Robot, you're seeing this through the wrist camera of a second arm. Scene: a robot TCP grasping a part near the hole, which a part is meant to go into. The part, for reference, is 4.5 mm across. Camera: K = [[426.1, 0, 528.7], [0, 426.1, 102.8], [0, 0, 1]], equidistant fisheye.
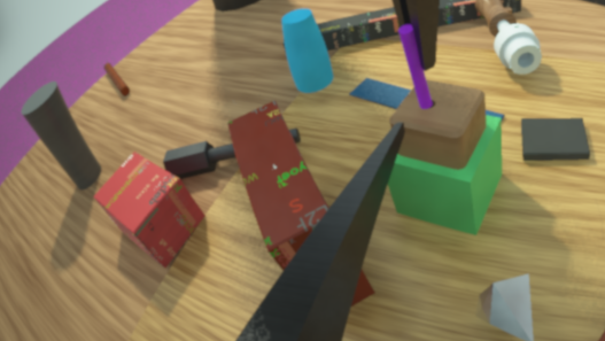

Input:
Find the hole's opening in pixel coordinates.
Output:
(428, 103)
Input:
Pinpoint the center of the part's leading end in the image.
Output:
(425, 104)
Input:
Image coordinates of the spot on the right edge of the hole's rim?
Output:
(435, 102)
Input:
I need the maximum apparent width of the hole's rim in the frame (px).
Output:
14 px
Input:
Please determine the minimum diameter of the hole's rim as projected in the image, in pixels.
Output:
9 px
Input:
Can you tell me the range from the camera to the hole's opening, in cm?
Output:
14.9 cm
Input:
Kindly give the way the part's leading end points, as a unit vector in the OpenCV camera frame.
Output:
[0.02, 0.68, 0.73]
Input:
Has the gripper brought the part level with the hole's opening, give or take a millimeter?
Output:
yes
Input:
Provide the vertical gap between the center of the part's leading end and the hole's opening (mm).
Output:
0.5 mm
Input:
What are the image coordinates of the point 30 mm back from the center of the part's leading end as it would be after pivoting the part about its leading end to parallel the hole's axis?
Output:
(415, 27)
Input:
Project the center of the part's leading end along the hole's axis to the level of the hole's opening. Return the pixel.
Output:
(426, 105)
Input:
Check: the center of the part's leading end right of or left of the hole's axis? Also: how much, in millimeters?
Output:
left, 1.0 mm
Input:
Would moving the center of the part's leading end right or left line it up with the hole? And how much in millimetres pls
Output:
right, 1.0 mm
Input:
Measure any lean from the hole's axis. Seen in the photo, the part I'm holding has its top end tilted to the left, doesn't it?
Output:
Yes
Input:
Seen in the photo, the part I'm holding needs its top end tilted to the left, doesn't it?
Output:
No
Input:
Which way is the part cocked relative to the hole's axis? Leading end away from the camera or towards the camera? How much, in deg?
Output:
away, 7°
